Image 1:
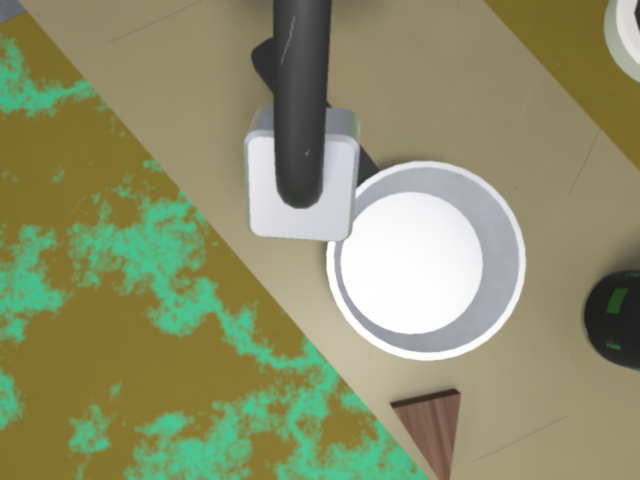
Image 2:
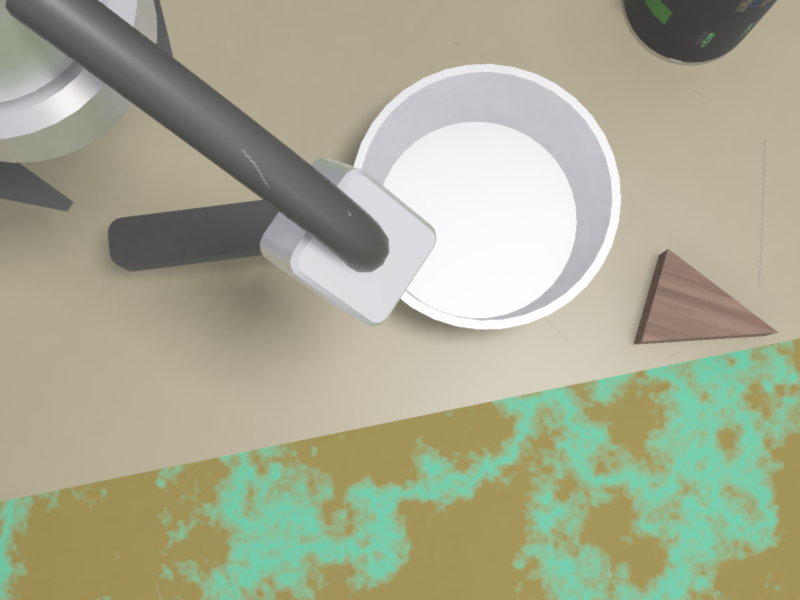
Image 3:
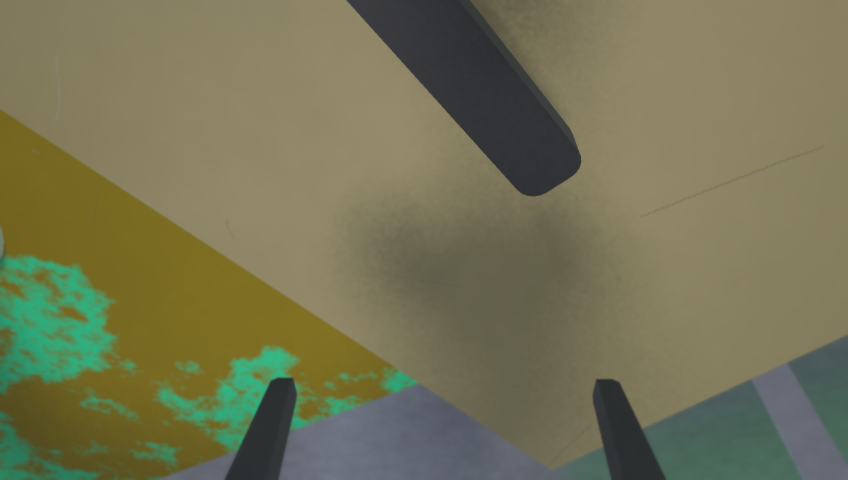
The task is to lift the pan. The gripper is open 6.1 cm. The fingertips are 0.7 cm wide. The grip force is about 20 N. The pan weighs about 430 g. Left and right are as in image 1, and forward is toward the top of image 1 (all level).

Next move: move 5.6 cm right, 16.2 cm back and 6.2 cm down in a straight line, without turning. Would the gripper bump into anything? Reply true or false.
false
